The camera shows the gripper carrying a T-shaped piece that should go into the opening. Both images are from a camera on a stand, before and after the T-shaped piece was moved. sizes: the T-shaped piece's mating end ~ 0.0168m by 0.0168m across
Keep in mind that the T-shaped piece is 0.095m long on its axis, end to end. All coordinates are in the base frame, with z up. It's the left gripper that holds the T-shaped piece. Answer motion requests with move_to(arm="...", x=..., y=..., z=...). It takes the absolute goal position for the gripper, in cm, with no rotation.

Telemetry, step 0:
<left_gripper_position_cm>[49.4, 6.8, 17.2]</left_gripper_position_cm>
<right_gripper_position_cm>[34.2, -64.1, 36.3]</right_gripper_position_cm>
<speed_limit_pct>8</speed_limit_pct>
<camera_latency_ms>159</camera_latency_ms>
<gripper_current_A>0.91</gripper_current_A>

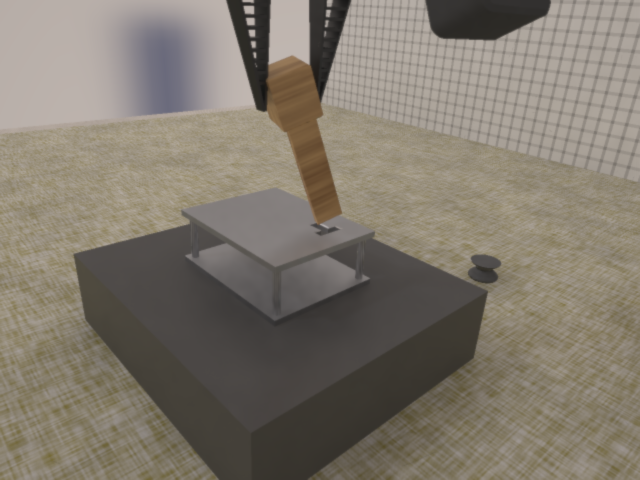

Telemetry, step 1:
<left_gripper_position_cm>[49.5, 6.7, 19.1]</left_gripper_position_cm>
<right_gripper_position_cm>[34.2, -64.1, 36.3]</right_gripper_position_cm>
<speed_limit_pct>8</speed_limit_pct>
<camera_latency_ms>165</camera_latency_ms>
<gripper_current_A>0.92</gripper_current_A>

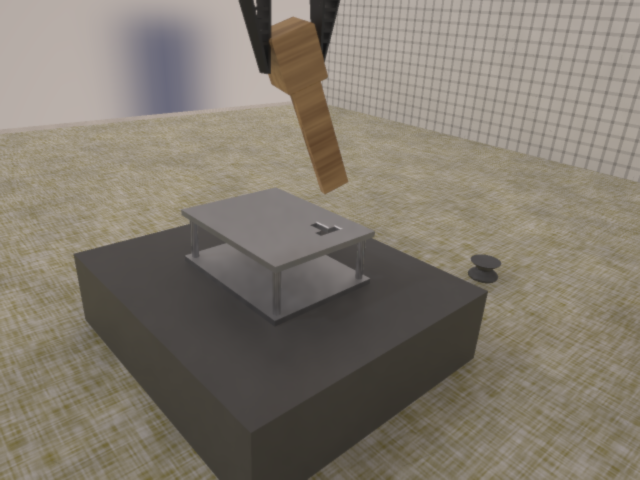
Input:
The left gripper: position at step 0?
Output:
[49.4, 6.8, 17.2]
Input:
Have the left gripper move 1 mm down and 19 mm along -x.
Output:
move_to(arm="left", x=47.6, y=6.7, z=19.0)
